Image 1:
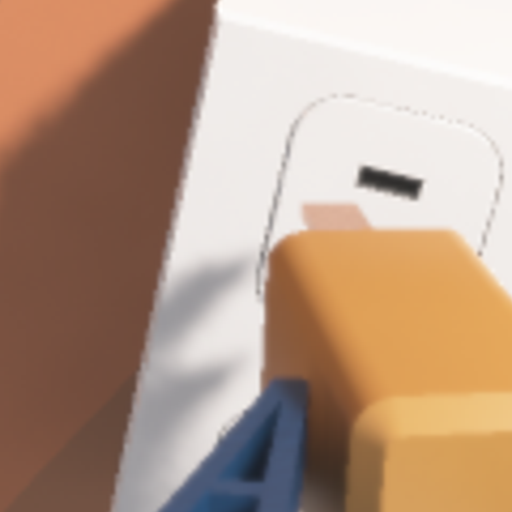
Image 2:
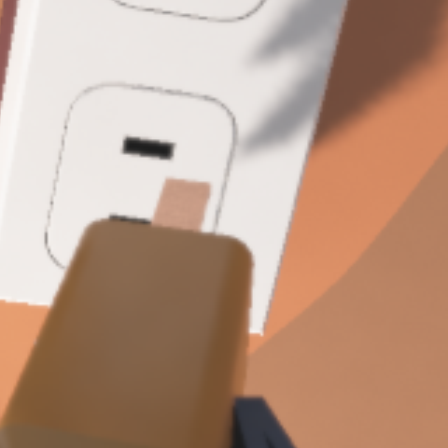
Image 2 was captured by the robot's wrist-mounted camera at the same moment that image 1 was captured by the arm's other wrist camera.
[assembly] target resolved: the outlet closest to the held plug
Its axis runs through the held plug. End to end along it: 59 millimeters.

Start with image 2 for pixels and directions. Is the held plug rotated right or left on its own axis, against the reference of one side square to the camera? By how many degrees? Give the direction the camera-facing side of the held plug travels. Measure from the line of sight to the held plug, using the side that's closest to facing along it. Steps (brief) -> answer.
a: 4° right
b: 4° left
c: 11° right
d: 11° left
Across its leading end, its midline runs from [164, 220] to [209, 226]
Square to the camera, that would run from [165, 216] to [209, 230]
So it's rolled about 11° left
=> d
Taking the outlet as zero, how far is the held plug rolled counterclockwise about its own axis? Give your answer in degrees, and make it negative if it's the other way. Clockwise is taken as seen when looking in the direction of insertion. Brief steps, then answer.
Across its leading end, its midline runs from [164, 220] to [209, 226]
Matched to the outlet, that would run from [165, 217] to [209, 229]
So it's rolled about 9° counterclockwise
=> 9
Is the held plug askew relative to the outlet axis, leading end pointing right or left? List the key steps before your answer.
Leading end at [187, 223]
30 mm back along its center line: [149, 357]
If it were straight, that would be at [226, 345]
The difference has a component of 77.1 px left
At about 8.69 px/mm, that's 77.1 / 8.69 = 8.9 mm
Its back end leans asin(8.9 / 30) = 17° that way, so its leading end points right
=> right
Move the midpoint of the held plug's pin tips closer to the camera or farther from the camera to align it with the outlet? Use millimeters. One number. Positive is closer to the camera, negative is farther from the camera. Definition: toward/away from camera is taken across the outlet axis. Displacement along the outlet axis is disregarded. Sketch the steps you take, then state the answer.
Image 2: leading end at [187, 223], outlet at [140, 187]
Image 1: leading end at [323, 260], outlet at [376, 230]
Let g be the gap along the axis, d the offset away from image 2's camera, and s the offset to the right in image 2
s ≈ 5.1 mm
In image 2 it looks 6.4 mm out along the axis: 0.44 g + 0.9 d - 0.03 s = 6.4
In image 1 it looks 4.0 mm out along the axis: 0.42 g - 0.86 d + 0.29 s = 4.0
Solving: g = 10.5 mm, d = 2.2 mm
=> 2.2
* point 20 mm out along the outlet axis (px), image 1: [366, 308]
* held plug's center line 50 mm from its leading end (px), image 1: [447, 476]
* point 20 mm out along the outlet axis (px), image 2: [156, 253]
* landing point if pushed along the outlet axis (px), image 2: [176, 191]
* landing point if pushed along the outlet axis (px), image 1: [330, 221]
